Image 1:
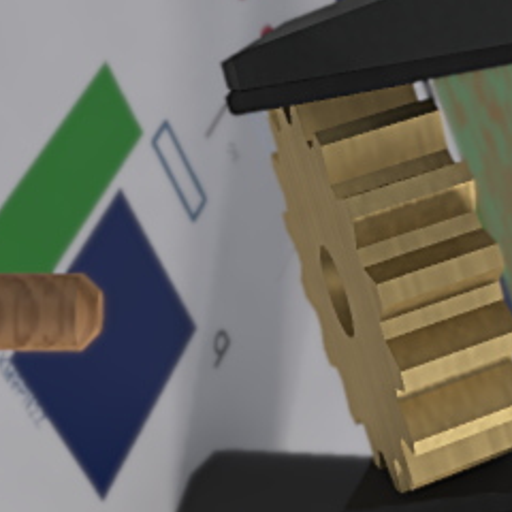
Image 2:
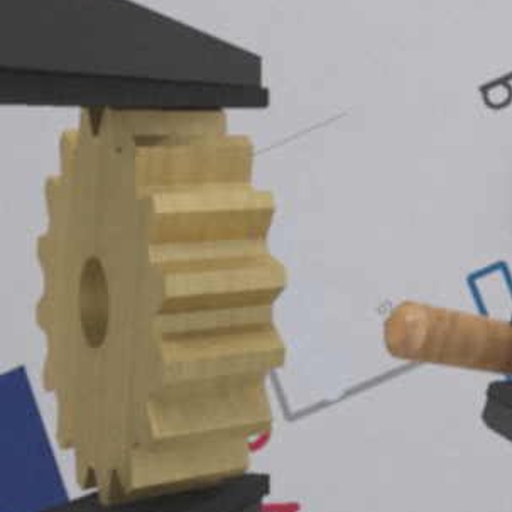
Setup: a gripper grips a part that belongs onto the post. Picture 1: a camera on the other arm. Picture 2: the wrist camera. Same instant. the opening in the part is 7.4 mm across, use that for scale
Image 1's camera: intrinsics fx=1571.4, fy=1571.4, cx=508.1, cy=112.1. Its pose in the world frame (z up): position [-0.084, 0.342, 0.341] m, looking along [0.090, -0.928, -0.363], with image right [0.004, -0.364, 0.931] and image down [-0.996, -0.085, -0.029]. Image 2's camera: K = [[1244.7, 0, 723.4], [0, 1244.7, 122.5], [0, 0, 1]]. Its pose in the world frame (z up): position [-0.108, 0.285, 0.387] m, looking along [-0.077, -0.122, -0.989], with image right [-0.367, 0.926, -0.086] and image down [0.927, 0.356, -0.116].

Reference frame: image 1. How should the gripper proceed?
Swing the part's tail end 19 degrees toward the bottom of the picture and 11 degrees nearer to the camera, pivoting on its leading end. Move the part 1.5 mm toward the bottom of the picture and 5.9 mm nearer to the camera. Then push it straight on.
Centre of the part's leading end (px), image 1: (336, 291)
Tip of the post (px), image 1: (100, 311)
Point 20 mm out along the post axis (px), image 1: (385, 312)
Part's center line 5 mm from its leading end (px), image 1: (398, 270)
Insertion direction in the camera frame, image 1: [-1.00, -0.01, -0.10]
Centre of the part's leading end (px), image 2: (205, 292)
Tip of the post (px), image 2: (395, 328)
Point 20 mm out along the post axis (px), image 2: (215, 295)
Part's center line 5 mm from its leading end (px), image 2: (143, 297)
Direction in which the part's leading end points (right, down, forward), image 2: [0.72, 0.00, 0.69]
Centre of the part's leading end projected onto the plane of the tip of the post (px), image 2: (350, 318)
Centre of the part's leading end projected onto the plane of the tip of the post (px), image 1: (113, 291)
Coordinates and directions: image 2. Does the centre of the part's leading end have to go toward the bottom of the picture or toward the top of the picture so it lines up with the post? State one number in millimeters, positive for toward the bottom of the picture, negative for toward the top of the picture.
0.1
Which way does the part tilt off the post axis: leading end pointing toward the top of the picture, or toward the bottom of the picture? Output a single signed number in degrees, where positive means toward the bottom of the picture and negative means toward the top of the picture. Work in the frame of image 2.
-15
